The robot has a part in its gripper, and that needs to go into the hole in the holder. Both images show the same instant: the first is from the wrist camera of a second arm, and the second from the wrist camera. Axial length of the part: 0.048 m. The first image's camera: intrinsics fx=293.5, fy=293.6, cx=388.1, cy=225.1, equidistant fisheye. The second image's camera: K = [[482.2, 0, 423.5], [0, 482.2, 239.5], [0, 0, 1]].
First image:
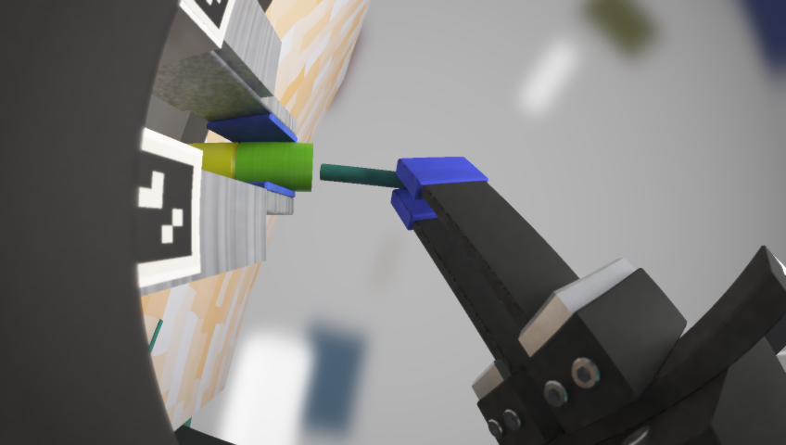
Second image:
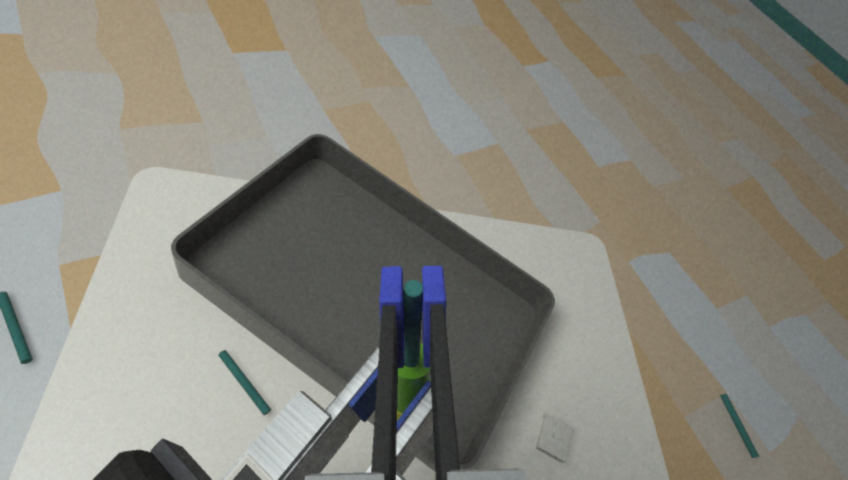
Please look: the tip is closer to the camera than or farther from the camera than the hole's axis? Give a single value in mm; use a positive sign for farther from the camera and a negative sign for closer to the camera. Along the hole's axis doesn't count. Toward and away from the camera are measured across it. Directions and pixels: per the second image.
-2
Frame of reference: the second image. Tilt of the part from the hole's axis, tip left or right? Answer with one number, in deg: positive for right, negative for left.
1
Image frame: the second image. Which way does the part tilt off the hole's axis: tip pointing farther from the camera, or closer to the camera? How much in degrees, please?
farther, 11°
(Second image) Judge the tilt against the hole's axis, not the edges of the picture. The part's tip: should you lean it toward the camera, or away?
toward
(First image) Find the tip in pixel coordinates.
[320, 171]
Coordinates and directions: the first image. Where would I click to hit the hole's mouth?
[311, 167]
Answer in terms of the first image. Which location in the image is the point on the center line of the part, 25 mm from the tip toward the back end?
[397, 179]
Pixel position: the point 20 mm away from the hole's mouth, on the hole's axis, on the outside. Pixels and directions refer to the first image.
[371, 169]
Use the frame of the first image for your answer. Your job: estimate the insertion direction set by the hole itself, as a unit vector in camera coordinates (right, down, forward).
[-0.96, 0.00, -0.29]
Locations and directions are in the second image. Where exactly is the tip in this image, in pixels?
[411, 360]
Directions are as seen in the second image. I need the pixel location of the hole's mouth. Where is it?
[410, 359]
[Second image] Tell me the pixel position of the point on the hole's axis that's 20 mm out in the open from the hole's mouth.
[413, 323]
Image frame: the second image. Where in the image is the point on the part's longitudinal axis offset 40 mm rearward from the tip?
[413, 302]
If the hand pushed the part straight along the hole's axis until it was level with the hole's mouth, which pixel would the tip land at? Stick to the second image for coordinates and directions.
[411, 365]
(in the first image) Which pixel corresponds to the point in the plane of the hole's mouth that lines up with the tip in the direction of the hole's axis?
[311, 171]
